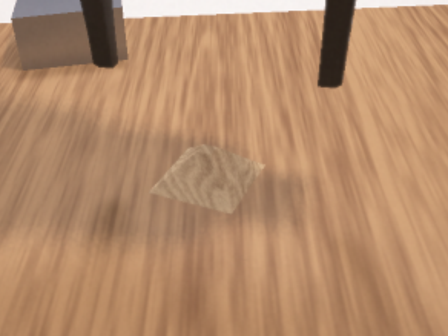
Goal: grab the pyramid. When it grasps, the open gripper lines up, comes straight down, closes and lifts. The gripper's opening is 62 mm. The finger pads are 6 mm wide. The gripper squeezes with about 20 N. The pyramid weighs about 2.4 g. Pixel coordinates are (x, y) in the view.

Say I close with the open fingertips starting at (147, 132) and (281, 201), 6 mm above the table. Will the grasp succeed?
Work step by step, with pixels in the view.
Way in: clear.
The fingers overlap it by 6 mm from their tips.
They meet a corner or a slope.
That's too steep for friction to hold.
Answer: No
